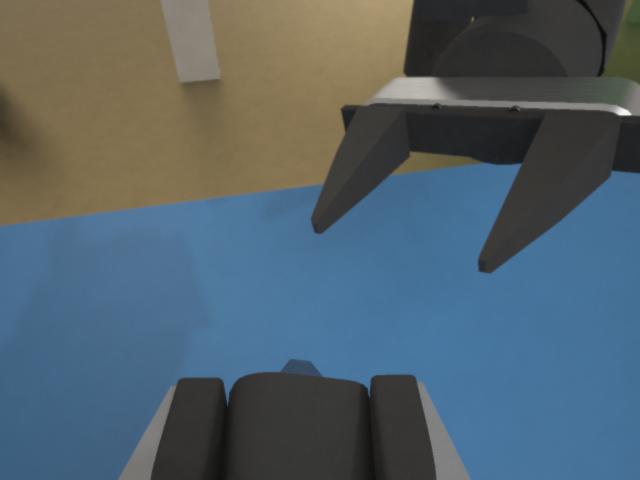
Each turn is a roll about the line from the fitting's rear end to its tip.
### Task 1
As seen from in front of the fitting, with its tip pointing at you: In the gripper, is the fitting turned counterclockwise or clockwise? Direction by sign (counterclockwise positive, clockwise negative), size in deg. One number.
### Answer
19

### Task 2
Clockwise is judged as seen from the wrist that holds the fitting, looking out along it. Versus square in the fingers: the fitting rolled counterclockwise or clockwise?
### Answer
Clockwise
